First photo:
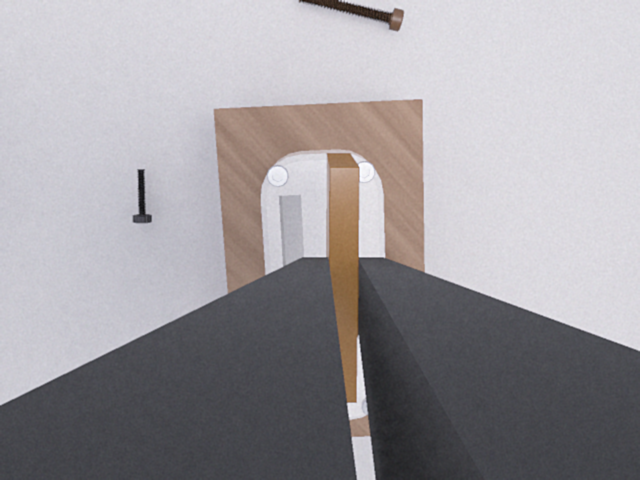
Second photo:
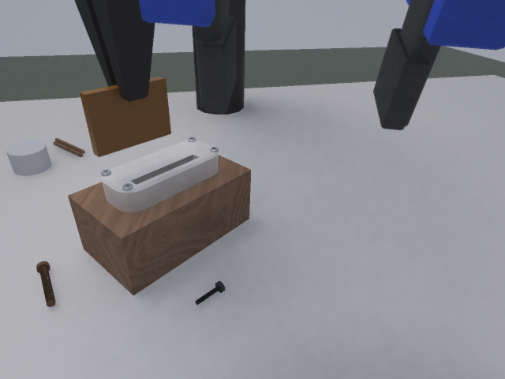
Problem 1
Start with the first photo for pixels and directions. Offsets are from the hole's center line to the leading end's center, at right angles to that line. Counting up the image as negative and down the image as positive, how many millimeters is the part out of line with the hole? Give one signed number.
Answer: -13 mm

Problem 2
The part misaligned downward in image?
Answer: No

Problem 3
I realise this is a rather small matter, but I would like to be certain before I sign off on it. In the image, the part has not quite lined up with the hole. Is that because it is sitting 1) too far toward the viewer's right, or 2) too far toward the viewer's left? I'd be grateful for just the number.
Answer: 1

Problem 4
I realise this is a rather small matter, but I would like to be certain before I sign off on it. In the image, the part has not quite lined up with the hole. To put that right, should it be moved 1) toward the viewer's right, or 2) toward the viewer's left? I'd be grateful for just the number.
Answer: 2

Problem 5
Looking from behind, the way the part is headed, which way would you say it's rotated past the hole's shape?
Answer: Clockwise.
